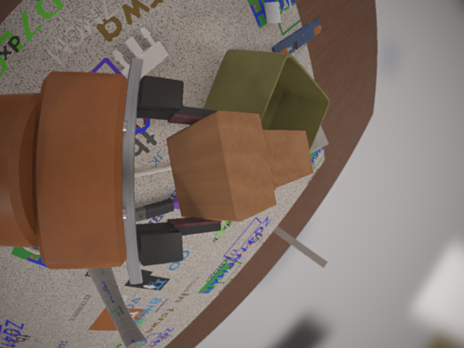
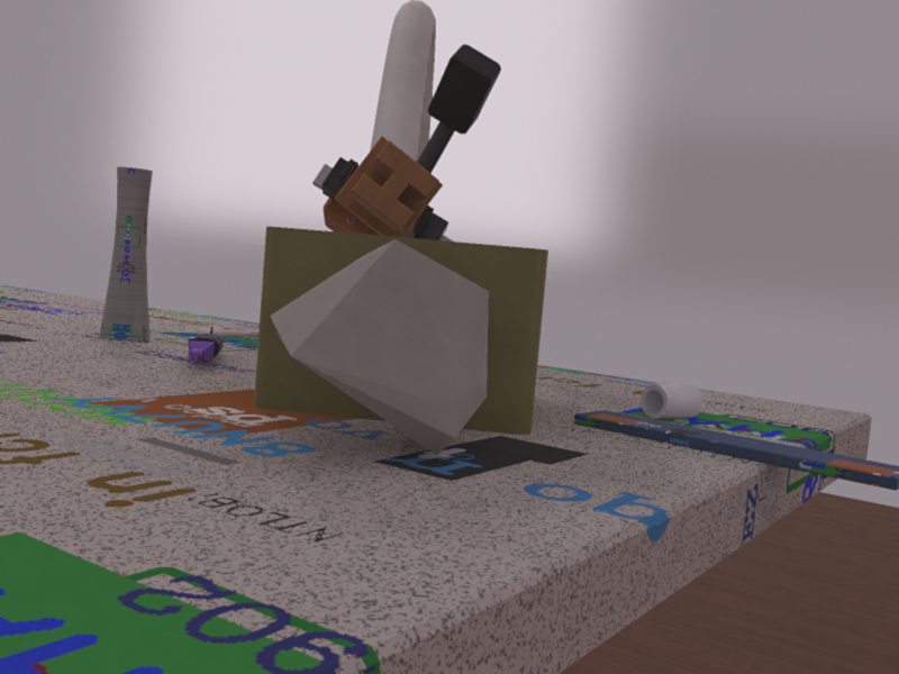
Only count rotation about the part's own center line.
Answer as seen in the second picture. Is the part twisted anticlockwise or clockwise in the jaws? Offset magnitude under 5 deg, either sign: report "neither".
clockwise
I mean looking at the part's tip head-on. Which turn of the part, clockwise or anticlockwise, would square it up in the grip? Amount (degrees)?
anticlockwise, 7 deg
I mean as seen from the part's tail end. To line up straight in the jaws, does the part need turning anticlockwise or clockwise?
clockwise
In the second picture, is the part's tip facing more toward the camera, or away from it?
toward
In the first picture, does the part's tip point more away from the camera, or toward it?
away
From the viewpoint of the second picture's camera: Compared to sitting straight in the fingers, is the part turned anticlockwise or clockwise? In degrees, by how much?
clockwise, 7 deg
